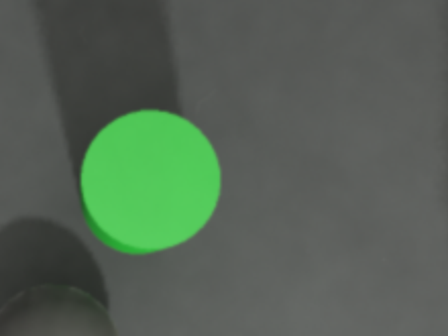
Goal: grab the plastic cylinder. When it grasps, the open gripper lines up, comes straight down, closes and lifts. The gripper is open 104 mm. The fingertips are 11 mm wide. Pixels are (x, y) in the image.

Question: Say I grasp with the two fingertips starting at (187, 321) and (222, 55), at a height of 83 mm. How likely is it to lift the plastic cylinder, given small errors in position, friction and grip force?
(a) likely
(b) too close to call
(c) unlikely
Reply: c
